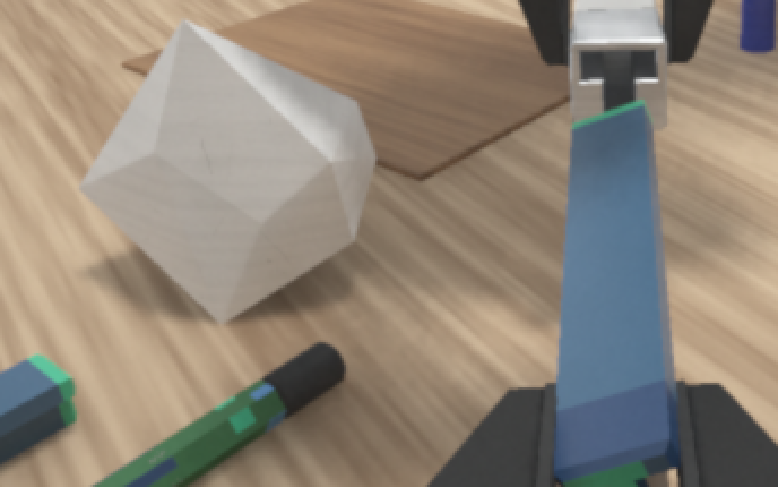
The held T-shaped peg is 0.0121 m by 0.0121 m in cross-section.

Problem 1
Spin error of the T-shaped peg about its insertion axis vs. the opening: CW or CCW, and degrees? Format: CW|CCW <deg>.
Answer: CCW 20
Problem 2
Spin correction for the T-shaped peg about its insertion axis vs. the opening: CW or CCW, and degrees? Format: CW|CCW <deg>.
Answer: CW 20
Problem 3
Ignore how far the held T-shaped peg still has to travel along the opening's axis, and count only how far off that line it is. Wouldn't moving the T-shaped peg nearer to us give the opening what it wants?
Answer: Yes
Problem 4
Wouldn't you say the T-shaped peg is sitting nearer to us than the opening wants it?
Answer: No
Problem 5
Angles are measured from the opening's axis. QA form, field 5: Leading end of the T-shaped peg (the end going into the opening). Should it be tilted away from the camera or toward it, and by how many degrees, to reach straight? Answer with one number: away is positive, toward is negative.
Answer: 9°
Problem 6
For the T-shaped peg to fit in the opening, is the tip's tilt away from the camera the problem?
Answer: No
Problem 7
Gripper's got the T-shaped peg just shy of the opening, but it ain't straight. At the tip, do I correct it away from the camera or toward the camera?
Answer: Away
